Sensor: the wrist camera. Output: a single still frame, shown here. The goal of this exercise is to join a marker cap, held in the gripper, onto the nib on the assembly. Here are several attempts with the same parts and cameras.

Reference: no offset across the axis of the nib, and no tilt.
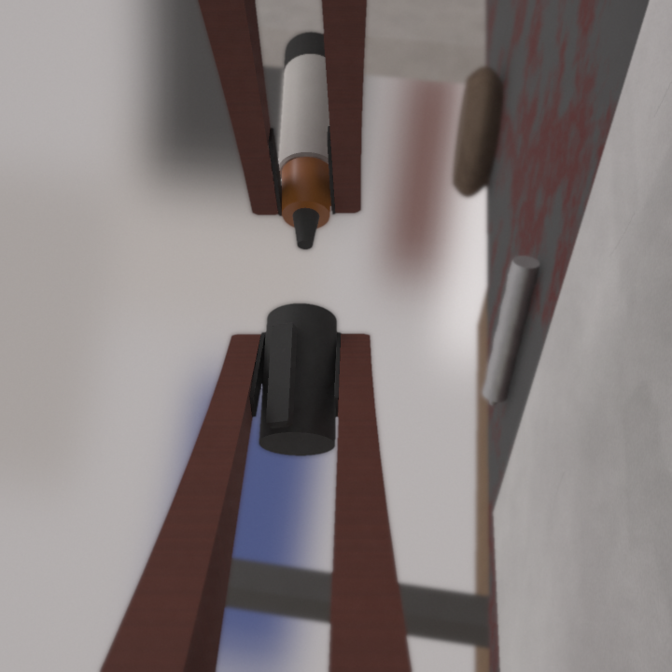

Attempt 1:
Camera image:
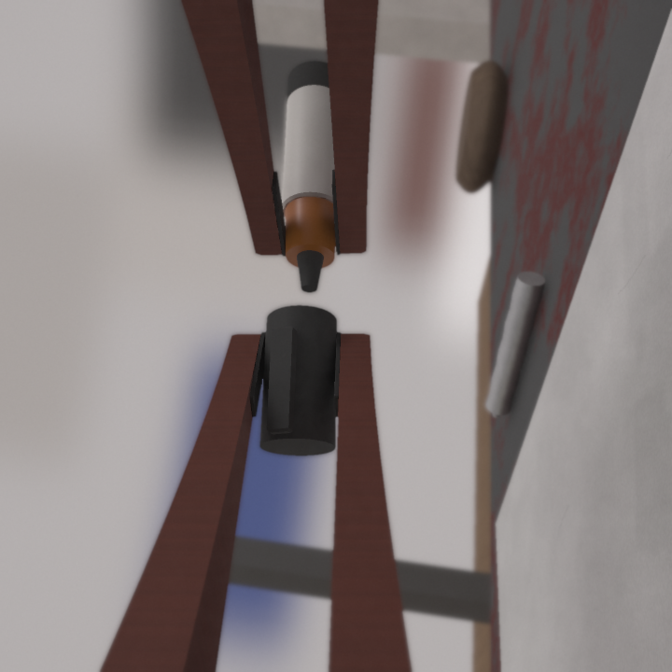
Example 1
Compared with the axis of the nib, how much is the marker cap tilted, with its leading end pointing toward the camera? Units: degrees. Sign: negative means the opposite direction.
2.4

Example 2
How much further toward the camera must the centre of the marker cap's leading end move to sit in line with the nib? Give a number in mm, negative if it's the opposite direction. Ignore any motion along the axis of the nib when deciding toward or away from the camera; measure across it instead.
-3.0
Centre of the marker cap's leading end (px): [301, 319]
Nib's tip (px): [309, 289]

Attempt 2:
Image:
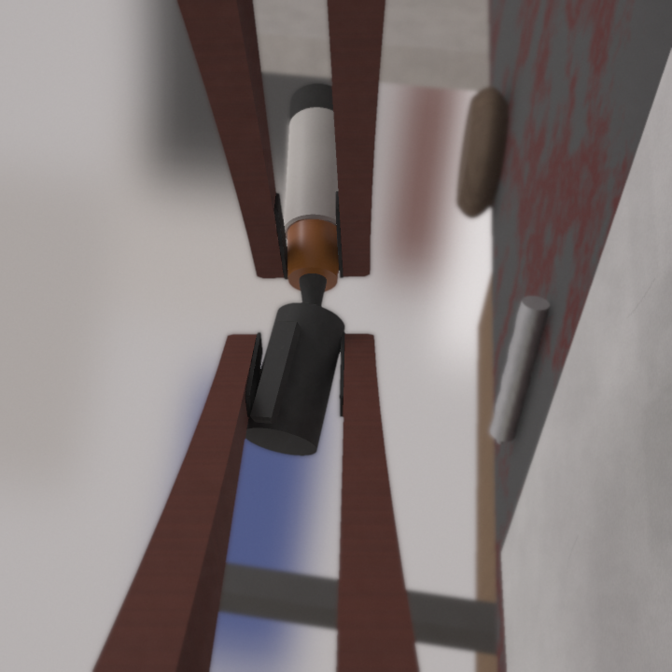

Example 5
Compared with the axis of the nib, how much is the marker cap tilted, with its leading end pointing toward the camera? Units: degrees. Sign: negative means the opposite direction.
0.9

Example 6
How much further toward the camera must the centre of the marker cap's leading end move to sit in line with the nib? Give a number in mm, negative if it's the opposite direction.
-1.7
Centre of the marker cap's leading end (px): [311, 319]
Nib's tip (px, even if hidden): [311, 312]

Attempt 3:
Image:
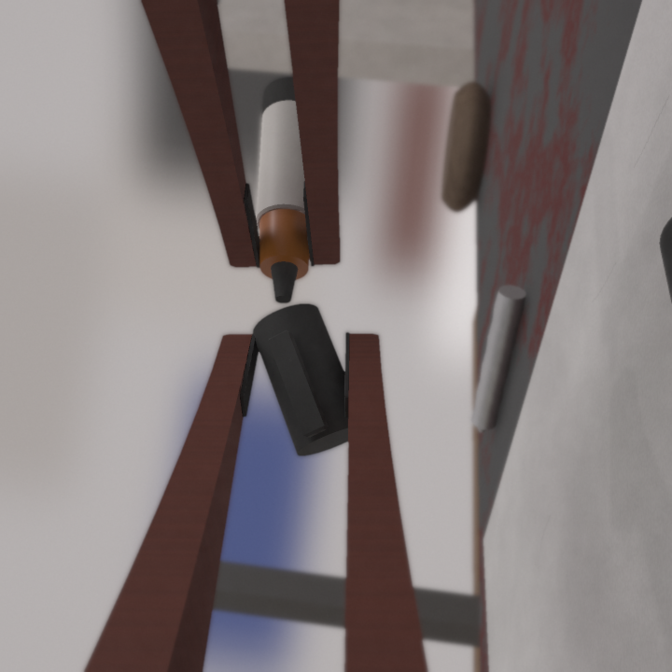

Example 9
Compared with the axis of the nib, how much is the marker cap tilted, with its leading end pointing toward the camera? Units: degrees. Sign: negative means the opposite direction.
4.7

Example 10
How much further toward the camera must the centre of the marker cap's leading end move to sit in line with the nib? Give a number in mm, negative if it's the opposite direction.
-4.7
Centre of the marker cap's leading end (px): [285, 320]
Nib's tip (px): [283, 299]

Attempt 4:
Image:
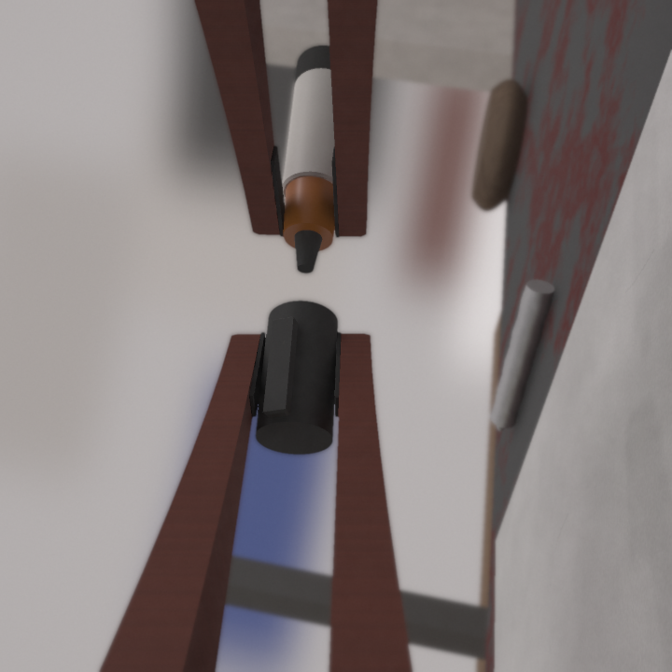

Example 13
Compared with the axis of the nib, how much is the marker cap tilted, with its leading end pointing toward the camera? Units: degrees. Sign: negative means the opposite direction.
-6.4

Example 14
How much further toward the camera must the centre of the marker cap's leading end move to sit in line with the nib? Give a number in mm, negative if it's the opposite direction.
3.8
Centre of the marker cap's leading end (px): [303, 320]
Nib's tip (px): [305, 269]
